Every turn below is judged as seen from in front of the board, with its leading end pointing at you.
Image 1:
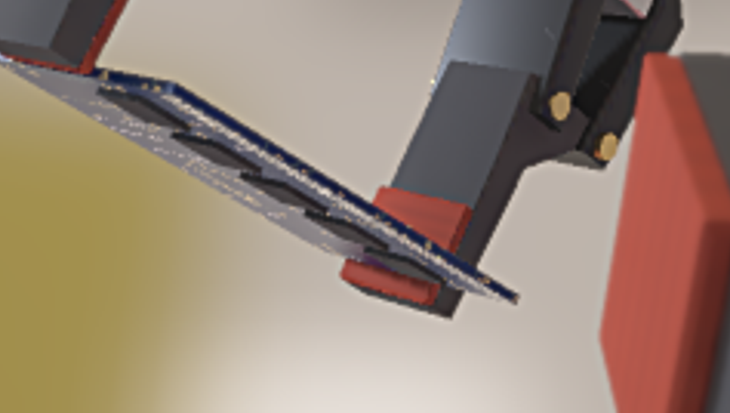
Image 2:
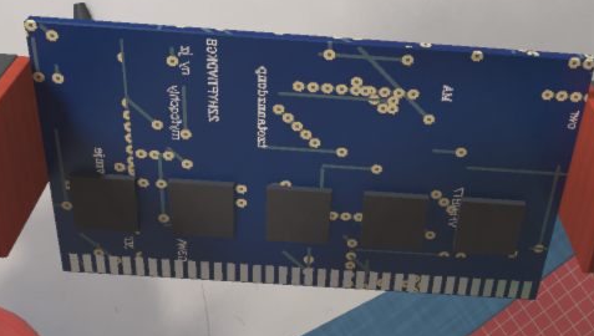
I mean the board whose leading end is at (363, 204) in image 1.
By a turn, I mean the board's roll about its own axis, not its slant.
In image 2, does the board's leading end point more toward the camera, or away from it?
away
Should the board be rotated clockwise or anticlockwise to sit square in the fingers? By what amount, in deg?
clockwise, 3°
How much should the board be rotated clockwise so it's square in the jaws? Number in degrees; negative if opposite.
3
